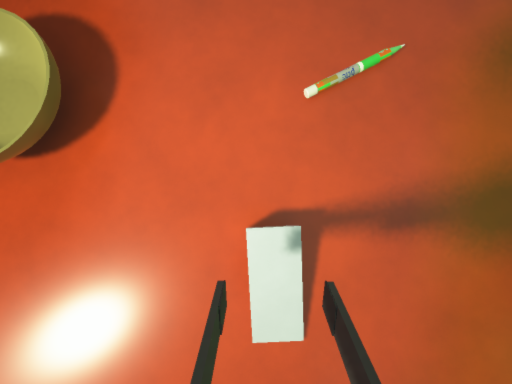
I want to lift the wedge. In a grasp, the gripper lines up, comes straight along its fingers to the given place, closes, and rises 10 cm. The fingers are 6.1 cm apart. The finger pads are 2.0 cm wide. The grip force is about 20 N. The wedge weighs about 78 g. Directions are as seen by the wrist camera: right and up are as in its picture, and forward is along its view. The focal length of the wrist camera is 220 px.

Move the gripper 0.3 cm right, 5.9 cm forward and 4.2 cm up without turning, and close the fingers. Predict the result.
It's held firmly, and lifts cleanly.
